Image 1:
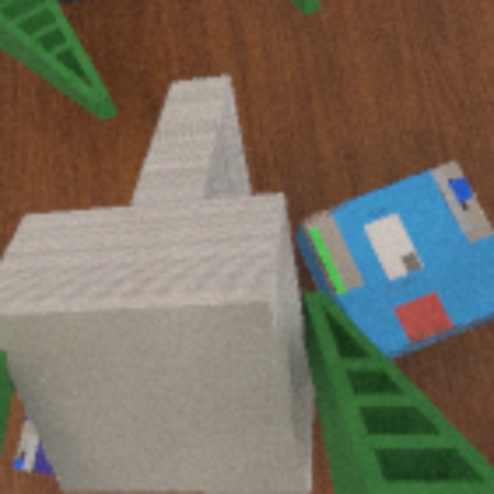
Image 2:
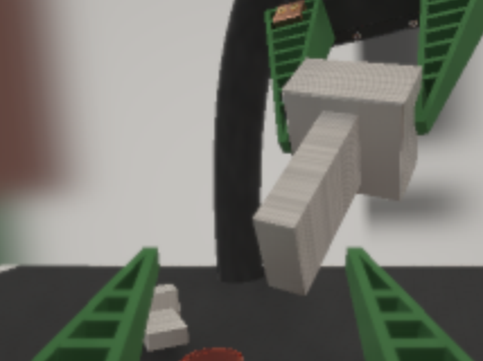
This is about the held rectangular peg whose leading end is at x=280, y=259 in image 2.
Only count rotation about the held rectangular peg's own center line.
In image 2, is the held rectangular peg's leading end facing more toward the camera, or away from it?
Toward

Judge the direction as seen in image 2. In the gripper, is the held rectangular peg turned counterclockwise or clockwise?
Clockwise

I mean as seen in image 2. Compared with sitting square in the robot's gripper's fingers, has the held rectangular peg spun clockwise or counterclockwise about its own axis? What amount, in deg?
Clockwise, 12°
